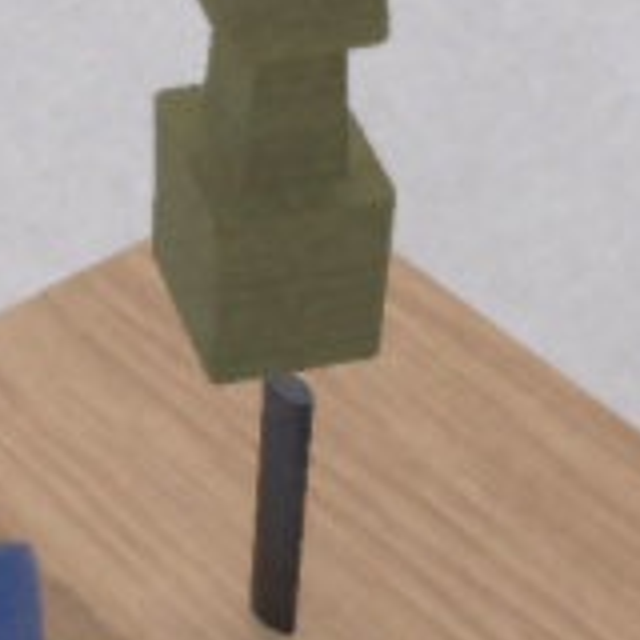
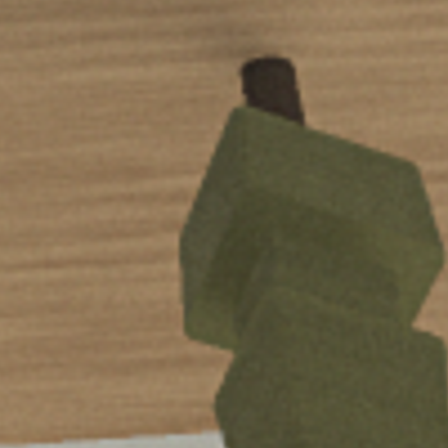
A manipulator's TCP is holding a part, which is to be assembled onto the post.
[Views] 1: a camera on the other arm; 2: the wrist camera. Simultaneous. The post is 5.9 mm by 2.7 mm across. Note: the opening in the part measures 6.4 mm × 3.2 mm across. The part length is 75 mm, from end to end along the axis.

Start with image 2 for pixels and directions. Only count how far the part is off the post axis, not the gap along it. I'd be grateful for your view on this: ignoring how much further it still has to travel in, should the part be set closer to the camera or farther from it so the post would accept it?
farther
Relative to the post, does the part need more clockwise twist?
No.
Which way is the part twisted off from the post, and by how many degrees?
Clockwise, 24°
